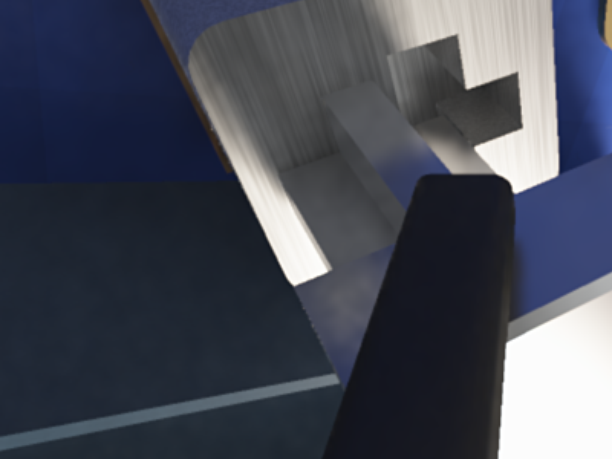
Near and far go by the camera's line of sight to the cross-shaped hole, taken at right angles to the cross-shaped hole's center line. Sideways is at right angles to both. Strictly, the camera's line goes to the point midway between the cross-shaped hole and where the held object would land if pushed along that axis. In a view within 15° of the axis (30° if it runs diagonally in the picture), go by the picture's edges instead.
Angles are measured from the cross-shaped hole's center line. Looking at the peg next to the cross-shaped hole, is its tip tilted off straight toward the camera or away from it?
Its tip is tilted off away from the camera.

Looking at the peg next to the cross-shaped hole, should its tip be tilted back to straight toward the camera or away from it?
Its tip should be tilted back toward the camera.

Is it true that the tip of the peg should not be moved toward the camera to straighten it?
No

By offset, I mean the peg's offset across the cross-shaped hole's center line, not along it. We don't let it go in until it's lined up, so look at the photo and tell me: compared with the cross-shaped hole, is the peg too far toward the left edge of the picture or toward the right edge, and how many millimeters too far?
Toward the left edge, 10.7 mm
